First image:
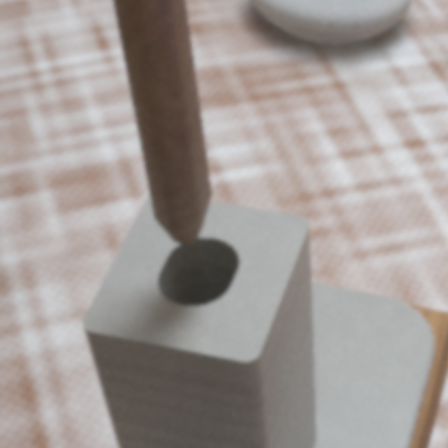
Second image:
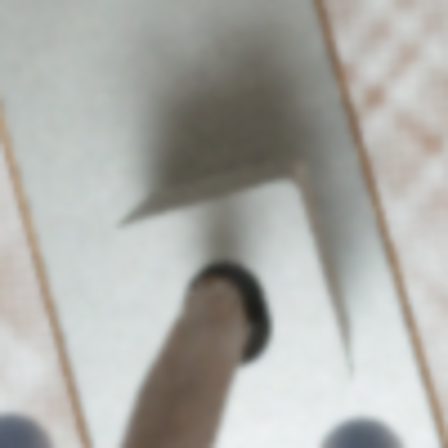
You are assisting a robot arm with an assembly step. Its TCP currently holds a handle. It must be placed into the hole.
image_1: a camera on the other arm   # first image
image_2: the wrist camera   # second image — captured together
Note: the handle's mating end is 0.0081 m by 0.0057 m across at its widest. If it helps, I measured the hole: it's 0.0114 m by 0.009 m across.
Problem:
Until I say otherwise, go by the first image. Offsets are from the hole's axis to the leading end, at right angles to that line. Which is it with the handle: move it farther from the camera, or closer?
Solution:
Move it farther from the camera, 1.5 mm.

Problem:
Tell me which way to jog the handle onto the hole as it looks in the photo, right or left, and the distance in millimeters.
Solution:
Right, 0.6 millimeters

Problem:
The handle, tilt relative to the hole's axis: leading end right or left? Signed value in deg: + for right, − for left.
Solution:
0
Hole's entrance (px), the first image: (198,270)
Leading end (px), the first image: (187,228)
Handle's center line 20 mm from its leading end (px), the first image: (163,86)
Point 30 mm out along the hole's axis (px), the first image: (167,65)
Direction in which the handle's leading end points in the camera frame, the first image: [0.10, 0.55, 0.83]
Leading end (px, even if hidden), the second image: (218,311)
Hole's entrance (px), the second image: (227,315)
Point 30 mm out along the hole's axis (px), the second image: (211,359)
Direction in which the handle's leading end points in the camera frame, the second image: [0.03, 0.11, 0.99]
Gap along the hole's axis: 8.6 mm
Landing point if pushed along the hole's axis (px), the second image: (222,300)
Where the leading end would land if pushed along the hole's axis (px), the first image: (195,280)

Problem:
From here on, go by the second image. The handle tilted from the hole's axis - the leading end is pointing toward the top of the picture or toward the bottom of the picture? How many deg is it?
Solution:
0°

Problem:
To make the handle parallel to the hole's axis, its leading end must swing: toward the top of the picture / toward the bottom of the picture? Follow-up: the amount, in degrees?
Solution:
0°
